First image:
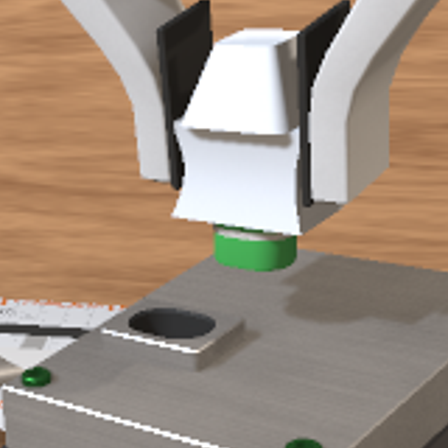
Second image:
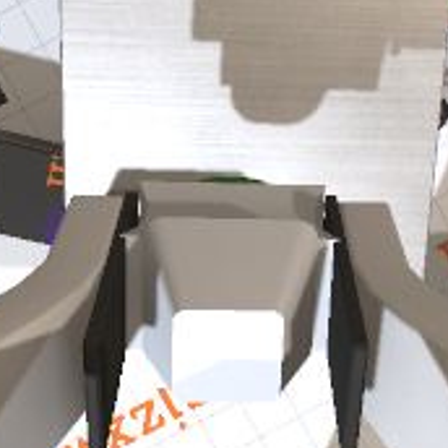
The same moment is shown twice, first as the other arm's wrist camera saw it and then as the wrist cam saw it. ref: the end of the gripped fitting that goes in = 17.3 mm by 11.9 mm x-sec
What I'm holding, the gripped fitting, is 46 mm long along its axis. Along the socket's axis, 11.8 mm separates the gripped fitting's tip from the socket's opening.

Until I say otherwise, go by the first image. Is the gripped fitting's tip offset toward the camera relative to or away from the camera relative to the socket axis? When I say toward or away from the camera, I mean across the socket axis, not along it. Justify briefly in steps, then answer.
The first image: leading end at [254, 259], socket at [171, 323]
The second image: leading end at [232, 208], socket at [168, 248]
Let g be the gap along the axis, d the offset away from the first image's camera, and s the offset to the right in the first image
s ≈ 17.1 mm
In the first image it looks 12.6 mm out along the axis: 0.91 g + 0.41 d - 0.01 s = 12.6
In the second image it looks -8.6 mm out along the axis: 0.43 g - 0.67 d - 0.6 s = -8.6
Solving: g = 11.8 mm, d = 5.1 mm
=> away
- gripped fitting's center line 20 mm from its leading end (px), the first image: [256, 167]
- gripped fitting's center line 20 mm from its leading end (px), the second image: [230, 259]
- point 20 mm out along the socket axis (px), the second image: [157, 300]
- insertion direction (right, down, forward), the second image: [-0.07, -0.26, 0.96]
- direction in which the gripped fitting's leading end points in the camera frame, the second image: [-0.07, -0.26, 0.96]
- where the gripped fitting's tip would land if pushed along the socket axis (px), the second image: [232, 184]
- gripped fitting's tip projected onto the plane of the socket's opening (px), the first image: [253, 310]

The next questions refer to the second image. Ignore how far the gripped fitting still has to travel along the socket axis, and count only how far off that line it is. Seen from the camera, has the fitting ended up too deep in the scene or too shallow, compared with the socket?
Too shallow

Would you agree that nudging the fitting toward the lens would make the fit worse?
Yes
